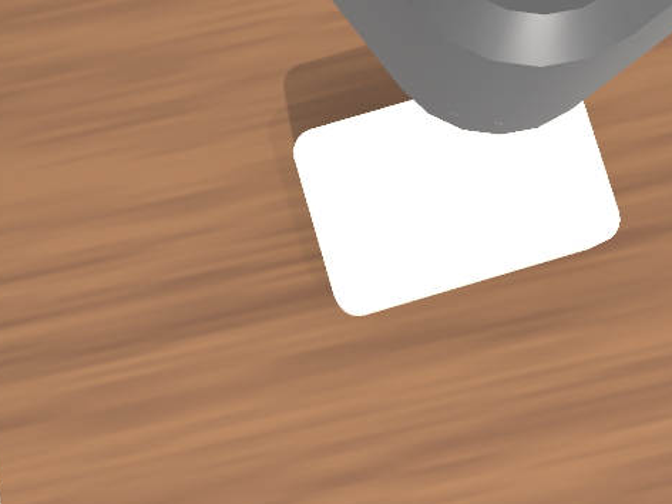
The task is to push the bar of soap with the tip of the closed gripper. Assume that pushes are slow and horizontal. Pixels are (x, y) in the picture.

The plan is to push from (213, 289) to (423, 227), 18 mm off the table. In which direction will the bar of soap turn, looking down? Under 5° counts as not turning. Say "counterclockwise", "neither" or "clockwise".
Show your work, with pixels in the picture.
In the picture, it goes mostly right.
The center of mass is at (453, 190).
The push's line passes below the center of mass.
Pushing right, below the center of mass, turns it counterclockwise.
Answer: counterclockwise
